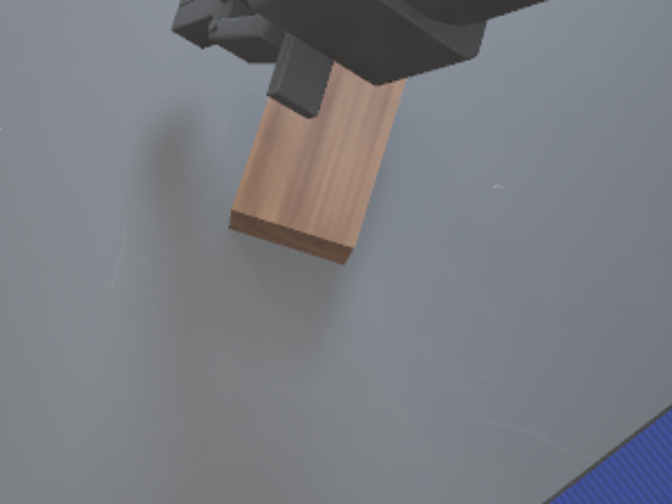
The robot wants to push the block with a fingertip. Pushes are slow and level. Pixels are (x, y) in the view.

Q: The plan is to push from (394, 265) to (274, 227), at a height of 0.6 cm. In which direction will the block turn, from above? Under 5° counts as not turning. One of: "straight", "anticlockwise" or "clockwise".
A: clockwise
